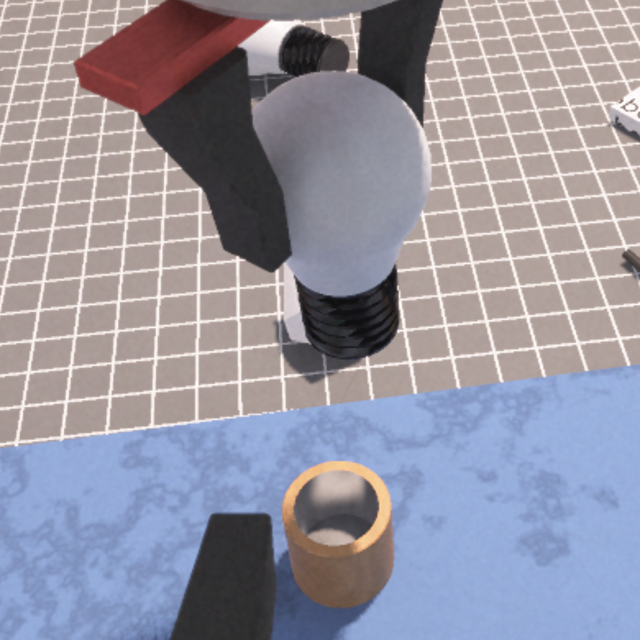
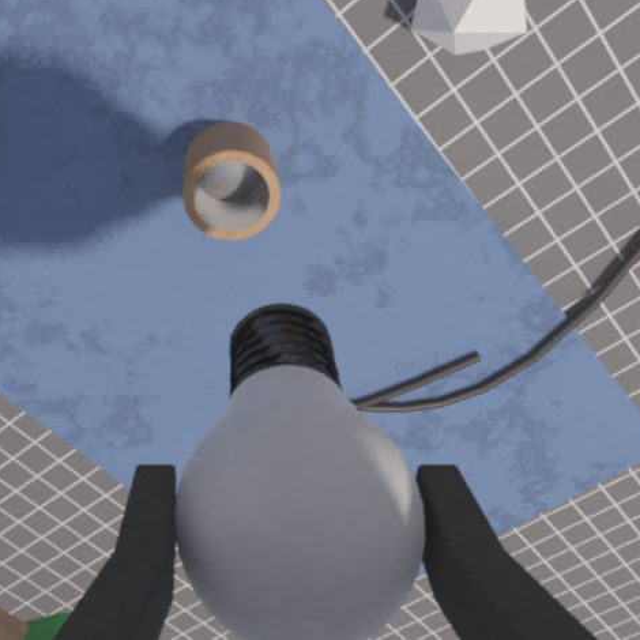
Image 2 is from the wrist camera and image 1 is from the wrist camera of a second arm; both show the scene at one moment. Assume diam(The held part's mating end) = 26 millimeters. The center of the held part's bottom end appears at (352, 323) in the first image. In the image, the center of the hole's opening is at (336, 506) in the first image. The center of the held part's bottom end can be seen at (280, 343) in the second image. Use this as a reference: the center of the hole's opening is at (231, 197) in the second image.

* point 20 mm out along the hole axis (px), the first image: (331, 470)
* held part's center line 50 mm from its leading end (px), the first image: (334, 185)
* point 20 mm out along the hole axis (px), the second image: (233, 222)
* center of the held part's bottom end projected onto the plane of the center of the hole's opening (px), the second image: (258, 210)
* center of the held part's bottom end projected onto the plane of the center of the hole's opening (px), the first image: (367, 491)
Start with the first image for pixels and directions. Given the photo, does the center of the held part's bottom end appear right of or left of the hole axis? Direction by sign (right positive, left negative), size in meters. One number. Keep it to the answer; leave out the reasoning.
0.0101
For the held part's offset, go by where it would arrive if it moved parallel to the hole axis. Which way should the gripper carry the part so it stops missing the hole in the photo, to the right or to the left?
It should carry it to the left.
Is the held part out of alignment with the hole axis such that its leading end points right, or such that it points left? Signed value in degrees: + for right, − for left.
2
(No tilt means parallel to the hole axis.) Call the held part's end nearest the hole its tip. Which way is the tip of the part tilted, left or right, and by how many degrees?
Right, 2 degrees
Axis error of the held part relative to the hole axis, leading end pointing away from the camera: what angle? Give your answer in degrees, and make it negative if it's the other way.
2
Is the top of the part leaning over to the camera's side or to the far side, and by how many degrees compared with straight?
To the camera's side, 2 degrees.
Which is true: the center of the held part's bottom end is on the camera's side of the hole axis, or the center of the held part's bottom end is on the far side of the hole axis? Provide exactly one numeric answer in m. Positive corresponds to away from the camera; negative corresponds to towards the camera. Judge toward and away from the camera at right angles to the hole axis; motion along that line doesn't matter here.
0.0041
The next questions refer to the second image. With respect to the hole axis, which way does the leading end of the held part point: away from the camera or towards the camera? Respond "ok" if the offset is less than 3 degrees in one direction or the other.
ok
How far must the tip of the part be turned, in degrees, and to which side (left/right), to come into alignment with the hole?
2 degrees, left
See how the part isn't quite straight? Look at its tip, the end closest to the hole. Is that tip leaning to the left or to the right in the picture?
Right
